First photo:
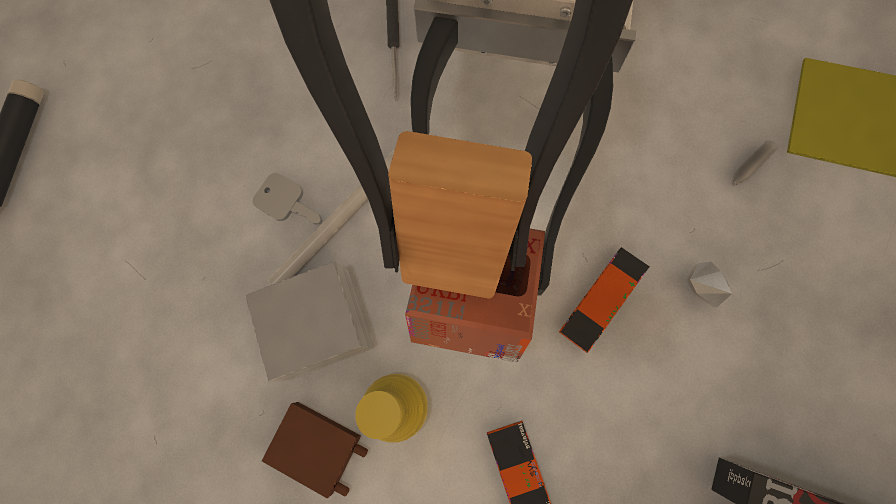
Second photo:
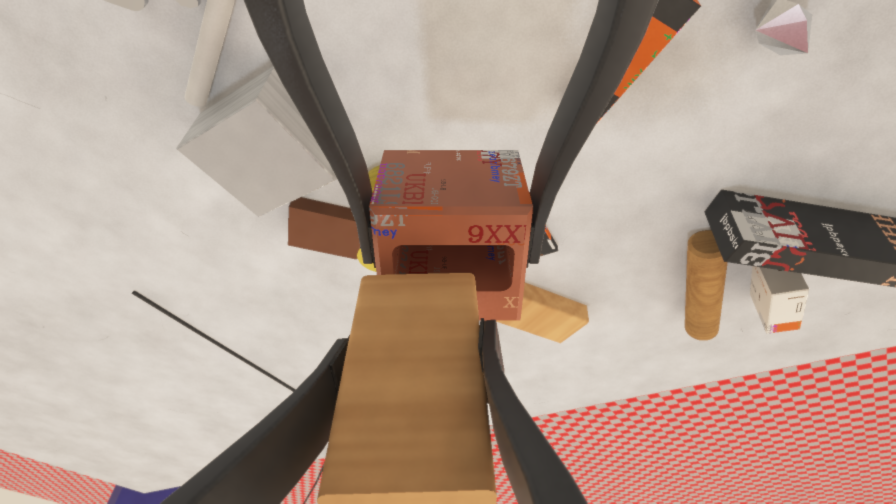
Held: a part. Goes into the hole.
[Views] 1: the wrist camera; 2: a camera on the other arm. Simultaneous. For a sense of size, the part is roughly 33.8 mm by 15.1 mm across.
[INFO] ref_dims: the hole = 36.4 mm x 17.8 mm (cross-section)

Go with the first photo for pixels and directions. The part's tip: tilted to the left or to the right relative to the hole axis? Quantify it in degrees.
1° left
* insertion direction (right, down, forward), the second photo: [0.00, -0.58, 0.82]
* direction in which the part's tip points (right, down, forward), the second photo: [-0.02, -0.57, 0.82]
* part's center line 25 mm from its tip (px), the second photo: (416, 355)
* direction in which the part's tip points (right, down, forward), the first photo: [-0.04, 0.44, 0.90]
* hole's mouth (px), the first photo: (480, 267)
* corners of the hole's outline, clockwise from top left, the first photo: (437, 237), (531, 254), (525, 298), (428, 280)
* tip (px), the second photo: (418, 293)

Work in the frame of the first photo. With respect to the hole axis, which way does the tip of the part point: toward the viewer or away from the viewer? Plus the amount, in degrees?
1° toward
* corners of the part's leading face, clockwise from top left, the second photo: (360, 275), (475, 272), (474, 311), (365, 313)
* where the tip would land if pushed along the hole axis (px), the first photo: (450, 276)
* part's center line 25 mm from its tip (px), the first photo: (453, 240)

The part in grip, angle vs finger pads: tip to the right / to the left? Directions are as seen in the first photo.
left

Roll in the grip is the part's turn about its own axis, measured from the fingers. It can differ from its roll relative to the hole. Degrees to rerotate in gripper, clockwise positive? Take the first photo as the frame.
-11°
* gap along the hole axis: 4.6 mm

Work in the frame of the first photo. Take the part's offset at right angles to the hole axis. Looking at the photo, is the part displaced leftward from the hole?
Yes
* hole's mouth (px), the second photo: (453, 268)
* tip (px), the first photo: (450, 271)
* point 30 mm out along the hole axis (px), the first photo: (487, 230)
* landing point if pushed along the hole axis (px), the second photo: (419, 284)

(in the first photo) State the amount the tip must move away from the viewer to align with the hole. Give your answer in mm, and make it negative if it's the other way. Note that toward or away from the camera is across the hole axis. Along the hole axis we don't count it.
5.1

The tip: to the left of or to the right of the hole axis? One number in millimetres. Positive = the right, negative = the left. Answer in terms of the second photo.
-10.1

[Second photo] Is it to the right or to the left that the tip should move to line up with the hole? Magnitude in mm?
10.1 mm right

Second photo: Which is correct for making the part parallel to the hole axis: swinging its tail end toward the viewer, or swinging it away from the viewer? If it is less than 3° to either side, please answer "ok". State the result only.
ok
